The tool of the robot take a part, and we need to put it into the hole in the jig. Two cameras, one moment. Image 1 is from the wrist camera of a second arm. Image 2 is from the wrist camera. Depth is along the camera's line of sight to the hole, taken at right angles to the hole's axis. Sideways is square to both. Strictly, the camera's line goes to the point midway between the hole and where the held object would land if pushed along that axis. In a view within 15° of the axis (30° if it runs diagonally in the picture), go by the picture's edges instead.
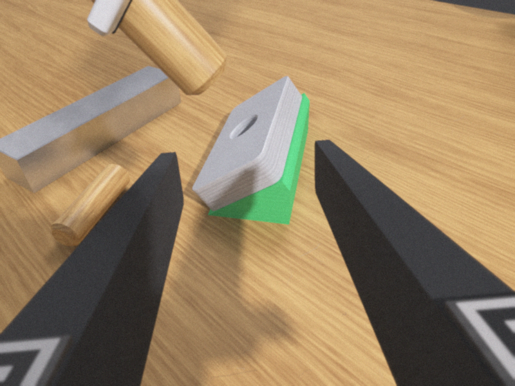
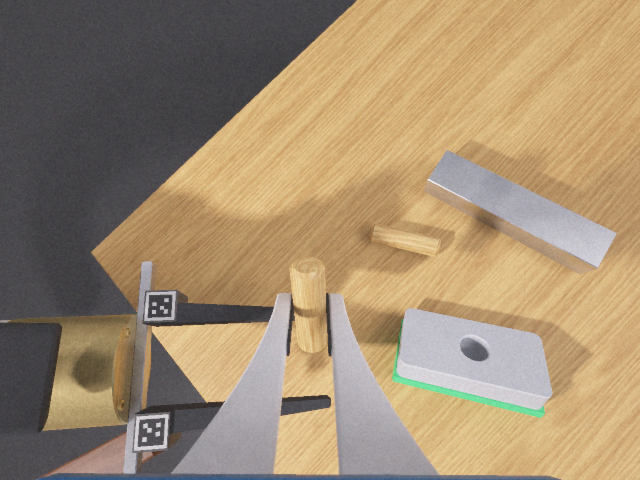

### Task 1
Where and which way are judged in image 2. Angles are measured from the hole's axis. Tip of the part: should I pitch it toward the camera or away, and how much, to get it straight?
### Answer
Away, 3.6°
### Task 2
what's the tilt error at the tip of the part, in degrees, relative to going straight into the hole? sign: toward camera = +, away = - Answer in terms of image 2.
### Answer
+3.6°
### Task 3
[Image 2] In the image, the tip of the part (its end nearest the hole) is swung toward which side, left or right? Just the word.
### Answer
right
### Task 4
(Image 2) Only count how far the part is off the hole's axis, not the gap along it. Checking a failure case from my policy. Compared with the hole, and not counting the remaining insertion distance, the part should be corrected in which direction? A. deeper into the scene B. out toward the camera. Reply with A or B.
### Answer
A
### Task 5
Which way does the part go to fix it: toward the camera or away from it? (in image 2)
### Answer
Away from the camera, 63.0 mm.
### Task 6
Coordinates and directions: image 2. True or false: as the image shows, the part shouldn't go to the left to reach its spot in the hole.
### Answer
True
